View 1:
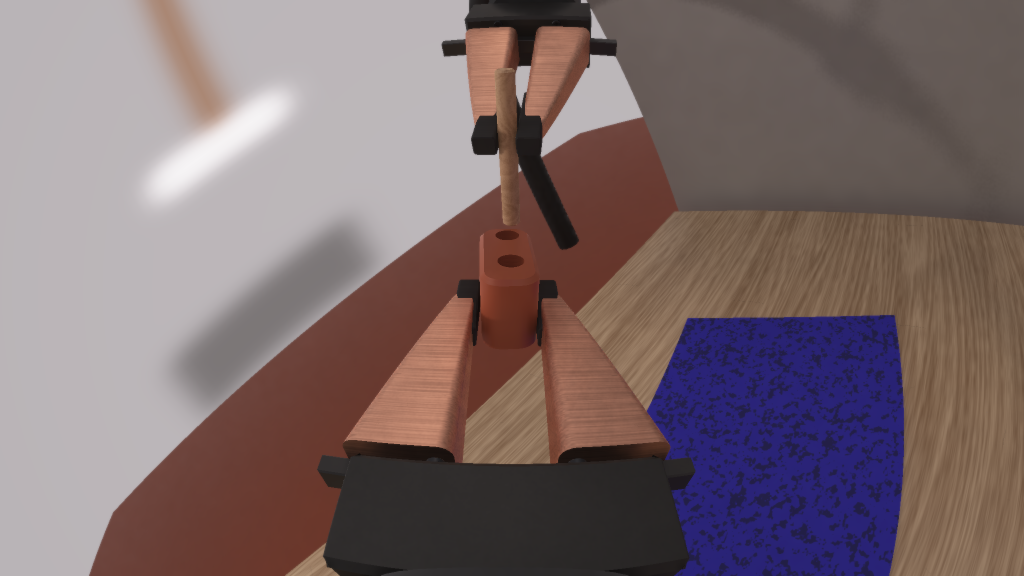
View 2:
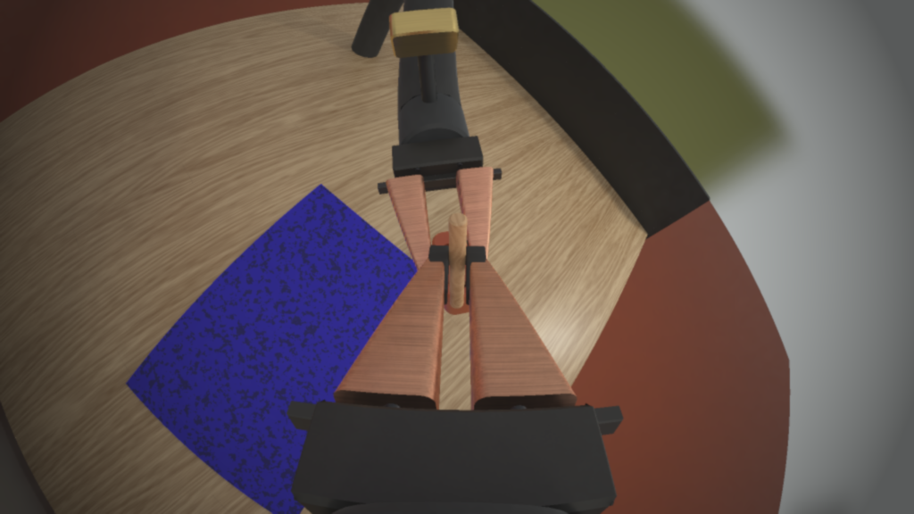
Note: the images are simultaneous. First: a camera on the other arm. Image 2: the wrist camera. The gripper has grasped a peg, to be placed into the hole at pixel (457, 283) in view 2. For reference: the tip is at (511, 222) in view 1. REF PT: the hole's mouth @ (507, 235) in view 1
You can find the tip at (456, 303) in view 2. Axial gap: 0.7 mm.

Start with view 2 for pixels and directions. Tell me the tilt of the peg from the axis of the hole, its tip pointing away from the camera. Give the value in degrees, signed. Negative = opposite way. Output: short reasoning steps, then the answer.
Tip at (456, 303)
50 mm back along its center line: (457, 250)
If it were straight, that would be at (454, 264)
The difference has a component of 15.1 px away from the camera
At about 1.84 px/mm, that's 15.1 / 1.84 = 8.2 mm
Its rear end leans asin(8.2 / 50) = 9° that way, so its tip points toward the camera
=> -9

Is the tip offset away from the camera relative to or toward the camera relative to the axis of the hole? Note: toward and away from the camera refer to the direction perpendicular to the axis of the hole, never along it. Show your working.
View 2: tip at (456, 303), hole at (457, 283)
View 1: tip at (511, 222), hole at (507, 235)
Let g be the gap along the axis, d the offset away from view 2's camera, and s the offset to the right in view 2
s ≈ -0.9 mm
In view 2 it looks -11.7 mm out along the axis: 0.41 g + 0.91 d = -11.7
In view 1 it looks 6.0 mm out along the axis: 0.91 g - 0.41 d + 0.04 s = 6.0
Solving: g = 0.7 mm, d = -13.2 mm
=> toward

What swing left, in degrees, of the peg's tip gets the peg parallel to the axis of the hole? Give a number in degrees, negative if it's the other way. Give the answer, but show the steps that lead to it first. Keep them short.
Tip at (456, 303)
50 mm back along its center line: (457, 250)
If it were straight, that would be at (454, 264)
The difference has a component of 3.8 px right
At about 2.1 px/mm, that's 3.8 / 2.1 = 1.8 mm
Its rear end leans asin(1.8 / 50) = 2° that way, so its tip points left
=> -2

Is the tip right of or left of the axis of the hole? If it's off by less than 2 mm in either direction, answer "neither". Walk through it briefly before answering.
Tip at (456, 303), hole at (457, 283)
Gap along the axis ≈ 0.7 mm
Pushed straight in, it lands at (456, 303)
Its miss has a component of 1.4 px left
Scale that way ≈ 1.64 px/mm
Offset = 1.4 / 1.64 = 0.9 mm
=> neither
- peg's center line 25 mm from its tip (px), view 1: (509, 174)
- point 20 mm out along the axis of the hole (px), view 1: (507, 192)
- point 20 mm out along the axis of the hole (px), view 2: (456, 269)
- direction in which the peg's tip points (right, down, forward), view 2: [-0.01, 0.62, 0.78]
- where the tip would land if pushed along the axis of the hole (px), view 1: (511, 224)

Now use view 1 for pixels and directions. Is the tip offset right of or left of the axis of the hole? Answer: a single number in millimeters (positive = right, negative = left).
2.0

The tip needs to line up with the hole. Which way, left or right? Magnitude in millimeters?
2.0 mm left

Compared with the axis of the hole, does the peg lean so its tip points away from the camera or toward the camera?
away

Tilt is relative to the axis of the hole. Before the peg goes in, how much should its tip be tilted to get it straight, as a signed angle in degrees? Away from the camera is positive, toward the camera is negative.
-9°

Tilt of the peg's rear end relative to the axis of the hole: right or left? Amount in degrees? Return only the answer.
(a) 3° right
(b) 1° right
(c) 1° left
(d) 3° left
d
